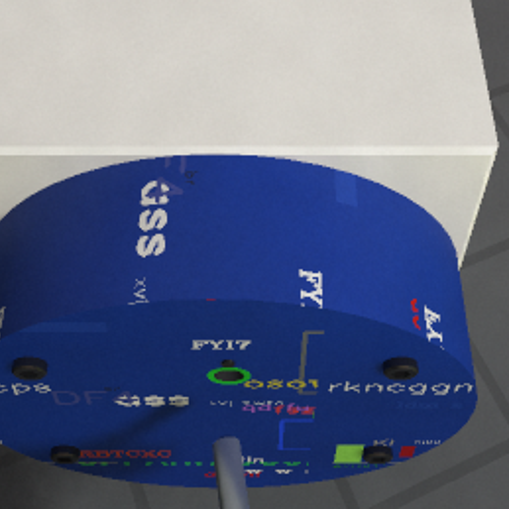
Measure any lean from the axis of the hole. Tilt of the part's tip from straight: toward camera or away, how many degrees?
Away, 8°

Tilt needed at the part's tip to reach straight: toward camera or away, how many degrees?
Toward, 8°

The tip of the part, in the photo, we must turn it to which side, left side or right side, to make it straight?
right
